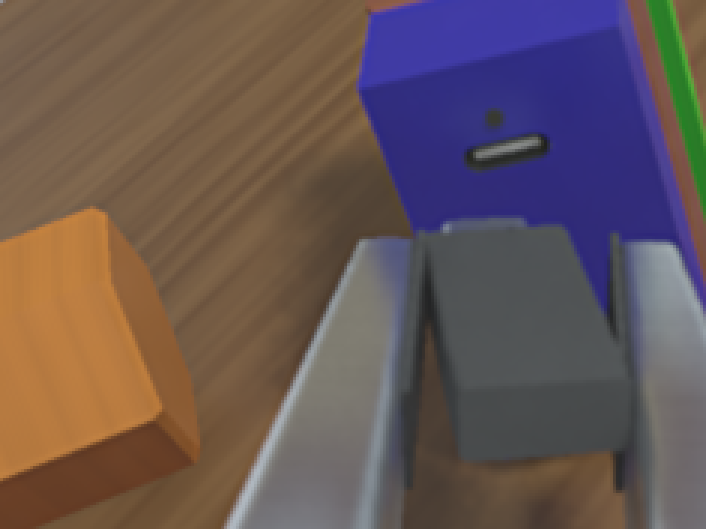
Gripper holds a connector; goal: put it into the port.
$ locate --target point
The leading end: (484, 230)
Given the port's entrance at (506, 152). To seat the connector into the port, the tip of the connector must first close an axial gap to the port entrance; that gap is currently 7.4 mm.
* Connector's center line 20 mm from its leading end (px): (513, 319)
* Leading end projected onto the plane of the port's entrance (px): (486, 186)
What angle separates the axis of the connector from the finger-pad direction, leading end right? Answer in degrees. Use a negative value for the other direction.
-9
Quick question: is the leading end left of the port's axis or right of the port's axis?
Left
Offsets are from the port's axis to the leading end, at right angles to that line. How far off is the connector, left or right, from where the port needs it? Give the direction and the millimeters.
1.9 mm left
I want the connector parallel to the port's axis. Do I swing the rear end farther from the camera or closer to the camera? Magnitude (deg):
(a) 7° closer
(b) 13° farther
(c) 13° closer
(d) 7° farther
b
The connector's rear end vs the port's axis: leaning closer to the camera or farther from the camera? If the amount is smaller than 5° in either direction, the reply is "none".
Closer
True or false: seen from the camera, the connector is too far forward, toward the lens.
False
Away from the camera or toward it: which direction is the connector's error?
Away from the camera.
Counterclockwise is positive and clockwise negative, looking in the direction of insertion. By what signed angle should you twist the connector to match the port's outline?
+17°
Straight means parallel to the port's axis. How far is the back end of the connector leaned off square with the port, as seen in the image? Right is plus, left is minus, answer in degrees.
8°
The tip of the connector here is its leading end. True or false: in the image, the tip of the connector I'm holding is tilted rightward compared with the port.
False
